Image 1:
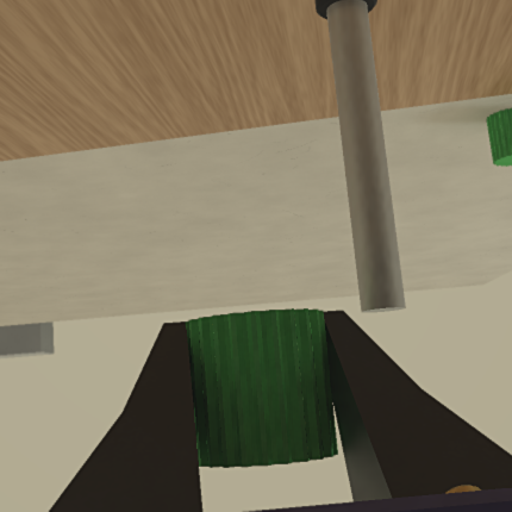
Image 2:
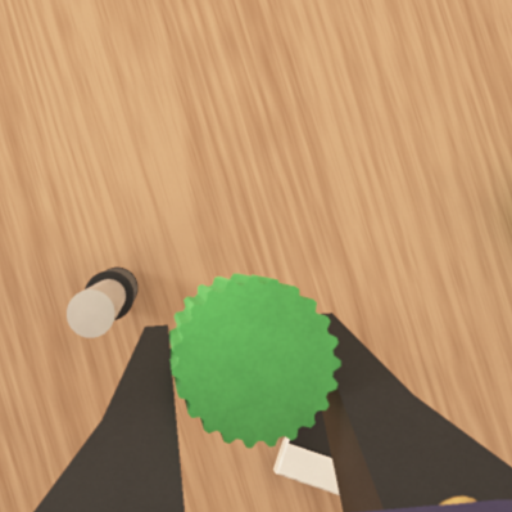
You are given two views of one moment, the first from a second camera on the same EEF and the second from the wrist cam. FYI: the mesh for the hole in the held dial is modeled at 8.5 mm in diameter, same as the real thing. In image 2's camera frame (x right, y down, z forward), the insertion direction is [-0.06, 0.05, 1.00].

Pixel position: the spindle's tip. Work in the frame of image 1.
[383, 310]
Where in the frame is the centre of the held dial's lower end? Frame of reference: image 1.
[254, 317]
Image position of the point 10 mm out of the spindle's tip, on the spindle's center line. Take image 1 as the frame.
[390, 364]
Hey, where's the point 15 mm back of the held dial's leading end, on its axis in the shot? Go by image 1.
[261, 404]
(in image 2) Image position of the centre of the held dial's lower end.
[238, 344]
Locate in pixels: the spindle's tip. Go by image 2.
[90, 313]
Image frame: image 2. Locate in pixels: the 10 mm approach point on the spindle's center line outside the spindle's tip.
[86, 318]
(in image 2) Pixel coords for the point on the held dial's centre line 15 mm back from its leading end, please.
[249, 354]
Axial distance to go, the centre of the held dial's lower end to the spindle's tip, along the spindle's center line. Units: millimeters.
0.1 mm
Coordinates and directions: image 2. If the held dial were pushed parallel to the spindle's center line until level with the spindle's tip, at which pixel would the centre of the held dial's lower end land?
[238, 344]
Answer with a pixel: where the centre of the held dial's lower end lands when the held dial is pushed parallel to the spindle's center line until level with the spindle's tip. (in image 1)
[254, 316]
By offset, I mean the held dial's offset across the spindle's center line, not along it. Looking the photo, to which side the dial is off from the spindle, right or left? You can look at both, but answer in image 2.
Right
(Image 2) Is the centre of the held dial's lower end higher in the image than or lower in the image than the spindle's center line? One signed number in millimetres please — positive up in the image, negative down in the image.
-5.3
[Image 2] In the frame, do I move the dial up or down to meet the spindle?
up
